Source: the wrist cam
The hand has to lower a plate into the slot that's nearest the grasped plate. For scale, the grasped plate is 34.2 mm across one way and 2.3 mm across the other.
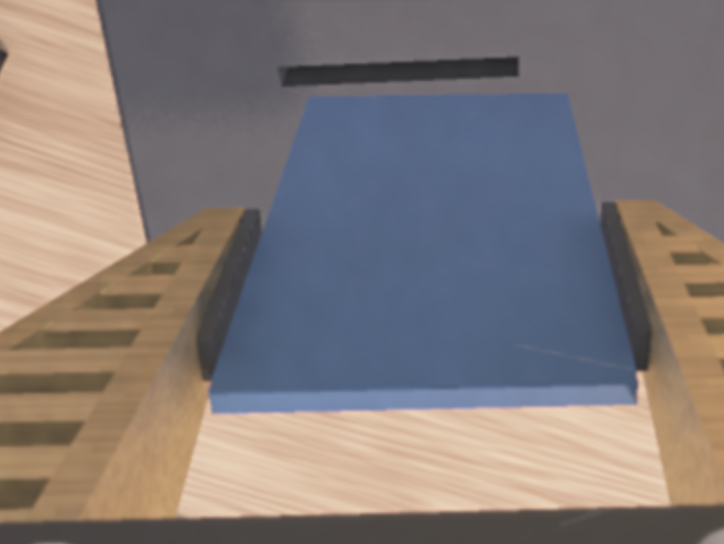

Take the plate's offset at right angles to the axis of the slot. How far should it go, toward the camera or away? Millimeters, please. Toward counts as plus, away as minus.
-2 mm

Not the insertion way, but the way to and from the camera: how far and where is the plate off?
2 mm too close to the camera

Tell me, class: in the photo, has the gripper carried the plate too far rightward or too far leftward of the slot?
It has carried it too far rightward.

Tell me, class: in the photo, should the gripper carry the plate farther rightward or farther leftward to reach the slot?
It should carry it farther leftward.

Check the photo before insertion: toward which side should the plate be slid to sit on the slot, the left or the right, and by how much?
The left, 6 mm

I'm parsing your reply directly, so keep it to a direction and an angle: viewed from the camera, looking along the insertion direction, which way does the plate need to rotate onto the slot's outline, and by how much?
counterclockwise 2°
